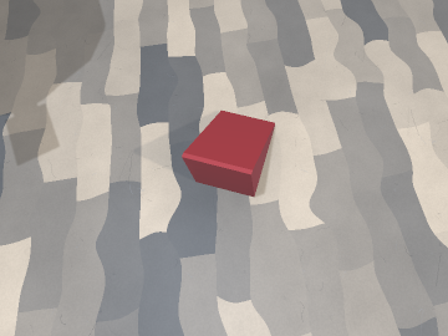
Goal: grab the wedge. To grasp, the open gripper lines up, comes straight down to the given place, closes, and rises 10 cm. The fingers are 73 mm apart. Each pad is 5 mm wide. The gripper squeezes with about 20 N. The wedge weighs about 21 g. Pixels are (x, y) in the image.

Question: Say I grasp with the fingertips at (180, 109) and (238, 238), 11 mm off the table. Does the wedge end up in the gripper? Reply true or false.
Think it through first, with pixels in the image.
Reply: Way in: clear.
The fingers overlap it by 22 mm from their tips.
They meet a corner or a slope.
That's too steep for friction to hold.
Answer: false
